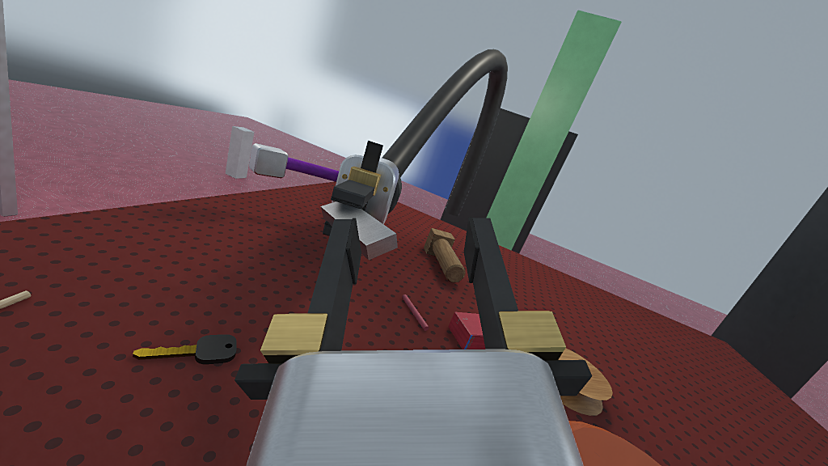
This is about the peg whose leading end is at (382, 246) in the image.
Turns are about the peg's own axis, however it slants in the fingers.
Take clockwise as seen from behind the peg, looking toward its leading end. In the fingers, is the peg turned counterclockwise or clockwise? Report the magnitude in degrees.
26 degrees clockwise
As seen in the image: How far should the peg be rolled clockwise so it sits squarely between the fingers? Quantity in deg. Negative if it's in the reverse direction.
+26
